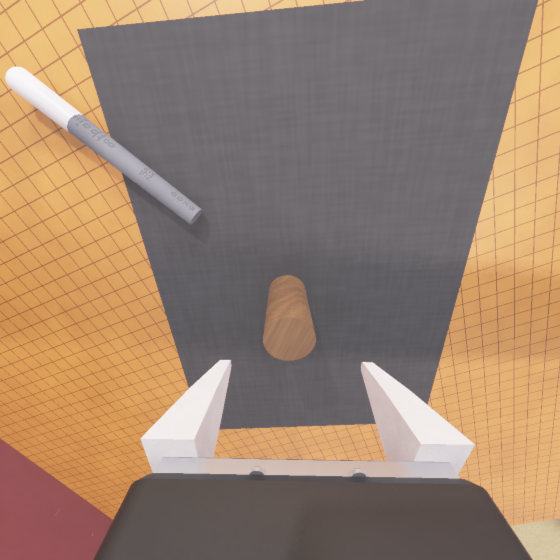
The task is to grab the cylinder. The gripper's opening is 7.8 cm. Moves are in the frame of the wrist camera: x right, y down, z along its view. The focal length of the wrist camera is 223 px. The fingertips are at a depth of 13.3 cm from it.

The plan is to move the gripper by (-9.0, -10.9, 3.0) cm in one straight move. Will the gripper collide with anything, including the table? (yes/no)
no

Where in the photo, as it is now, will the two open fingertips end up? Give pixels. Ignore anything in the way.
(117, 199) and (223, 201)

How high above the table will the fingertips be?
2.6 cm

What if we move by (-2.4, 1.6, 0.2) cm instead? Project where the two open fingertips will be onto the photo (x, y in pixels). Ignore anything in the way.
(193, 387) and (320, 389)

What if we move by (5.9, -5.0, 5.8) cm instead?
(314, 279) and (405, 281)
